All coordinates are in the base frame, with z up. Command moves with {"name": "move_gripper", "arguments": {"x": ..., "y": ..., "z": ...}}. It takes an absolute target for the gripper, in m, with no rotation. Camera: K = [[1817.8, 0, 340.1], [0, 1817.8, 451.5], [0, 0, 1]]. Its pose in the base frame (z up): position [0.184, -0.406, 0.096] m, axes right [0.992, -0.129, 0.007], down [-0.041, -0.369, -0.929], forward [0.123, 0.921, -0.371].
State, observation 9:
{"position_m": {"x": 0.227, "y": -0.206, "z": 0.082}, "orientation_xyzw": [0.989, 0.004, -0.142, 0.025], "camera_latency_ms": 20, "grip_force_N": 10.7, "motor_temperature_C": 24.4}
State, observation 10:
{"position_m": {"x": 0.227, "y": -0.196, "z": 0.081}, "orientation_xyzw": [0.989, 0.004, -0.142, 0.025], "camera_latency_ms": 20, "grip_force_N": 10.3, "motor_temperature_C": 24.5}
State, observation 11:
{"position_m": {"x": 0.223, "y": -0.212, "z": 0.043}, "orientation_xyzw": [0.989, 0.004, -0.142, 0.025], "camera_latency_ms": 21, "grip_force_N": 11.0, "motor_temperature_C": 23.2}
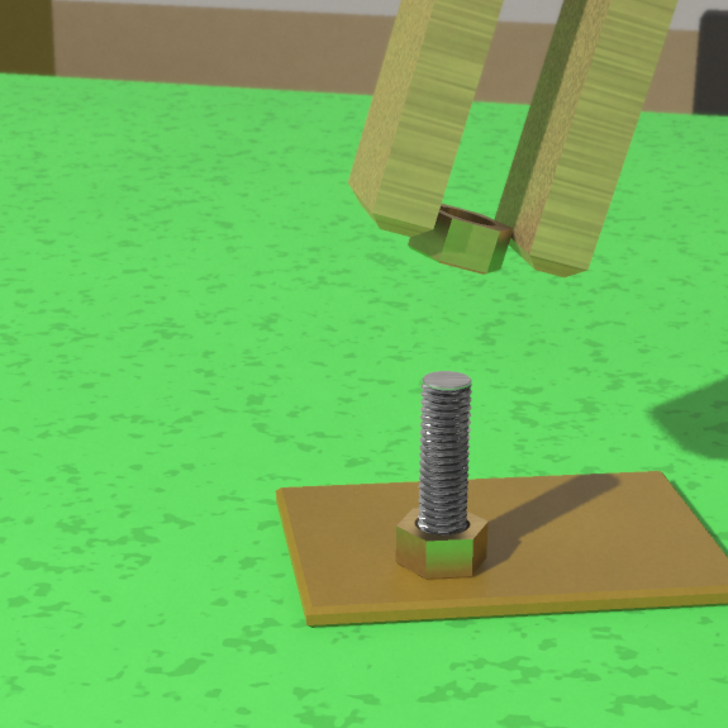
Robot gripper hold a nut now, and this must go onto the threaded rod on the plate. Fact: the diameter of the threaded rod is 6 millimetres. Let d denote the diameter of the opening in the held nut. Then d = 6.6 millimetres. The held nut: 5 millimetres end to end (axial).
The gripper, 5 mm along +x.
{"name": "move_gripper", "arguments": {"x": 0.228, "y": -0.212, "z": 0.043}}
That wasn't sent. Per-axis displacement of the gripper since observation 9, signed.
{"x": -0.004, "y": -0.006, "z": -0.039}
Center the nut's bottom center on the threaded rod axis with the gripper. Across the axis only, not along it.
{"name": "move_gripper", "arguments": {"x": 0.223, "y": -0.211, "z": 0.043}}
